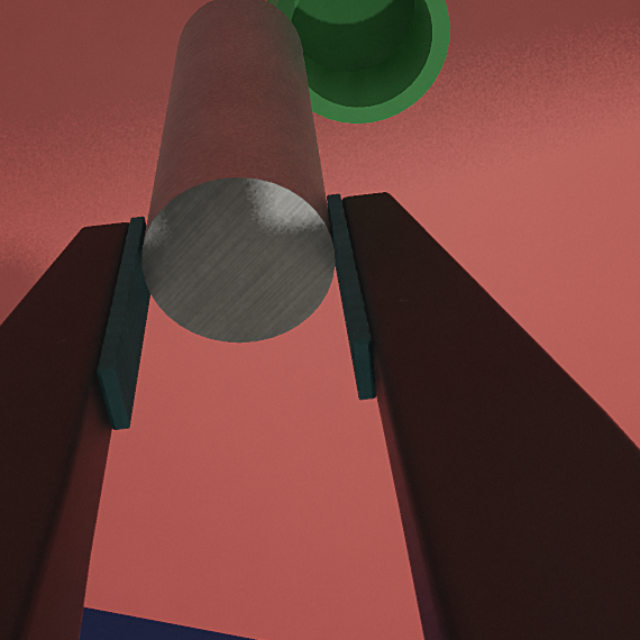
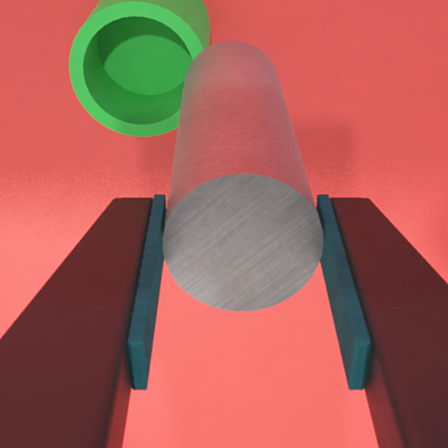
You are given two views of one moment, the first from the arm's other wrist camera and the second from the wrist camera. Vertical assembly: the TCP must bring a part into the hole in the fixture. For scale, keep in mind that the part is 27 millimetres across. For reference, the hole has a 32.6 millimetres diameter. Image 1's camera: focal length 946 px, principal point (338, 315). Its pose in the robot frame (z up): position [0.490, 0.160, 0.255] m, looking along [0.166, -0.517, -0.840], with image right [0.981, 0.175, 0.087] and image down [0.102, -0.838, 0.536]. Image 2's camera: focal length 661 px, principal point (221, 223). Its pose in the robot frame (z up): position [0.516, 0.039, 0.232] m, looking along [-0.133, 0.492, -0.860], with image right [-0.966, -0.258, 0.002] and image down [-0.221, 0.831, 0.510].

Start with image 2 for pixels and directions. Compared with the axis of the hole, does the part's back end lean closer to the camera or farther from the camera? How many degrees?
2° closer
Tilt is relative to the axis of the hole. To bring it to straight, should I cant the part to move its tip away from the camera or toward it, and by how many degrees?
Tip toward the camera, 2°
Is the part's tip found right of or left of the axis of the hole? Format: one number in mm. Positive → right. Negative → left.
+27.0
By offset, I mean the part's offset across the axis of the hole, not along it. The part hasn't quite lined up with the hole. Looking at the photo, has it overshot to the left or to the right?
It has overshot to the right.
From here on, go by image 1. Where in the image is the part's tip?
(240, 58)
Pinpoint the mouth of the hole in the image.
(361, 38)
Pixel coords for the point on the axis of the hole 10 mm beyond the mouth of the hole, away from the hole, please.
(366, 51)
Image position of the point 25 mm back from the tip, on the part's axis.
(240, 101)
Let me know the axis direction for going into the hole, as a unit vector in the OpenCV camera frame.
[-0.09, -0.54, 0.84]
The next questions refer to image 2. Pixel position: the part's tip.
(231, 88)
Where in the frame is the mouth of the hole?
(138, 72)
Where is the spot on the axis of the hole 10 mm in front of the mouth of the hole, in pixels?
(134, 83)
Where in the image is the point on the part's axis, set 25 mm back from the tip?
(233, 119)
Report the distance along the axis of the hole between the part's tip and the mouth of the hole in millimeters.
9.9 mm
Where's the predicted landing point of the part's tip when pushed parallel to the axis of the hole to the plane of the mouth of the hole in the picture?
(231, 77)
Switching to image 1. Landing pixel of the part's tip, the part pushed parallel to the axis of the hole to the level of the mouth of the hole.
(240, 44)
